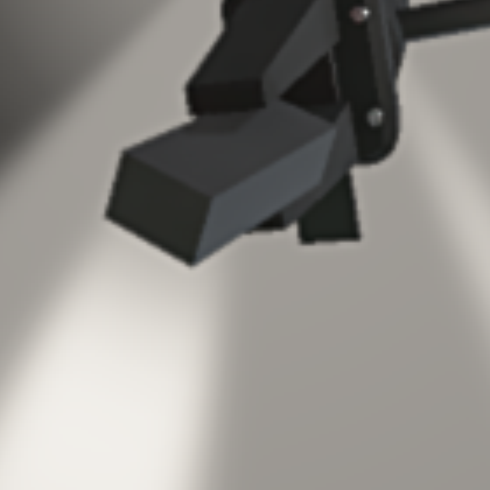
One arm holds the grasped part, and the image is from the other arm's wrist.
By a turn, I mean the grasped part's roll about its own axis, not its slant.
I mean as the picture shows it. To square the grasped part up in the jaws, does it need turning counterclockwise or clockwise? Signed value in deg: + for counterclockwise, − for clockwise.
+27.2
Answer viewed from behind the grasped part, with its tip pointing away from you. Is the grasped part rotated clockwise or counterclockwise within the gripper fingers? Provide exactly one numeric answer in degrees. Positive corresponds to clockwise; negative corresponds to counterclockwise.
-27.2
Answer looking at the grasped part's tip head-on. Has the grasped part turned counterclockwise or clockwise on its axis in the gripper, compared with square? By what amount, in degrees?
Clockwise, 27.2 degrees
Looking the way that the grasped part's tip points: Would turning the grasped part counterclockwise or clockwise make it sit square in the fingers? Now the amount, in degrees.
Clockwise, 27.2 degrees
